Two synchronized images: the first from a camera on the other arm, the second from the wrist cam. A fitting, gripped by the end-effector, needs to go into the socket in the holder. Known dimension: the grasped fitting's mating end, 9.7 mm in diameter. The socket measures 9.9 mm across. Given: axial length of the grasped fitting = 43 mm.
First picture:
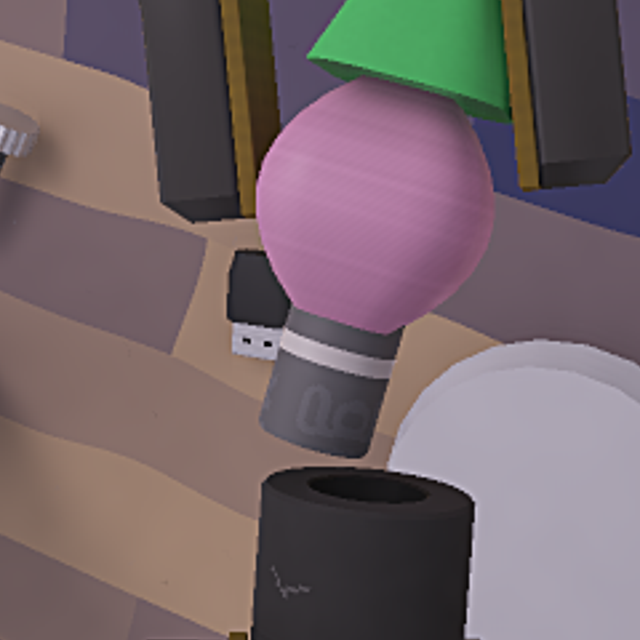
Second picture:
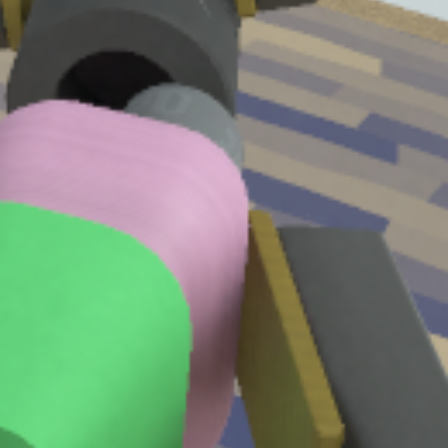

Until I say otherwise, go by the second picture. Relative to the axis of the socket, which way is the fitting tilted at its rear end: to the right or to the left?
left
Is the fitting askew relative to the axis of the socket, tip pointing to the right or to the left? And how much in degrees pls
right, 11.4°
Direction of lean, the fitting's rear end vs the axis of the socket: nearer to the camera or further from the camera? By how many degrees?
further, 2.7°
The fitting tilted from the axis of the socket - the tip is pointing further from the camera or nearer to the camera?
nearer
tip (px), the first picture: (311,439)
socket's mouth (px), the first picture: (368,488)
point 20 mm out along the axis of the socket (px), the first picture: (386,250)
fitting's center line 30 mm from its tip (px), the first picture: (410,98)
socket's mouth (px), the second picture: (118,111)
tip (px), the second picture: (182,141)
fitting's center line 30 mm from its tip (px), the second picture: (54,369)
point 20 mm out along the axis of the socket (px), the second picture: (92,246)
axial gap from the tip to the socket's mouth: 3.5 mm
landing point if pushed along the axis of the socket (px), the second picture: (184,120)
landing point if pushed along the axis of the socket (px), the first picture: (308,480)
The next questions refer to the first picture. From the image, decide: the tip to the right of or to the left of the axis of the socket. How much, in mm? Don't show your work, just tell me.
left, 5.0 mm
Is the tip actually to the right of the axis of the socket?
no
